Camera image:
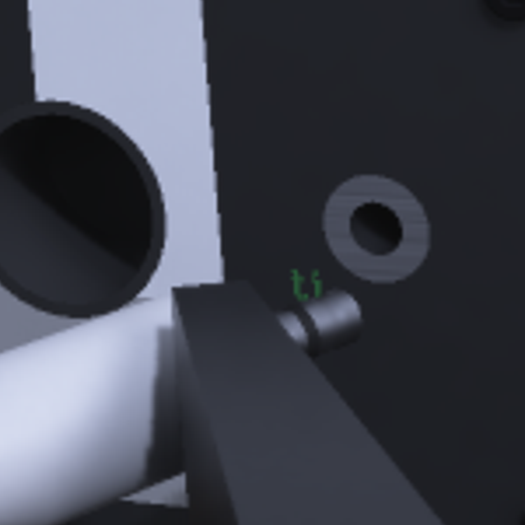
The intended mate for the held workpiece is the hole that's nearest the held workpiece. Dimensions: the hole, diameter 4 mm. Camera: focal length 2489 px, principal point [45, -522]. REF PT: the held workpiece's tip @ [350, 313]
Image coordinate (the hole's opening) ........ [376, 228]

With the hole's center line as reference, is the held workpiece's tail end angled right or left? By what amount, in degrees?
Left, 32°
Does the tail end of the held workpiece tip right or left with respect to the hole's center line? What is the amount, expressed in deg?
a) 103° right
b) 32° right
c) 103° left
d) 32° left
d
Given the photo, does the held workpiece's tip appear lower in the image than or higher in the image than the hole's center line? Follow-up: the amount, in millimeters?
Higher, 0.5 mm
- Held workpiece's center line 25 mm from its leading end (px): [40, 434]
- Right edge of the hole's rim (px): [402, 232]
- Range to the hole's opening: 19.0 cm
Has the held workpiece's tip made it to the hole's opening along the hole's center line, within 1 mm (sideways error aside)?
No
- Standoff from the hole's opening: 16.3 mm
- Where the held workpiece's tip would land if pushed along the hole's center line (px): [412, 227]
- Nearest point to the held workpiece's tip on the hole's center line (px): [311, 314]
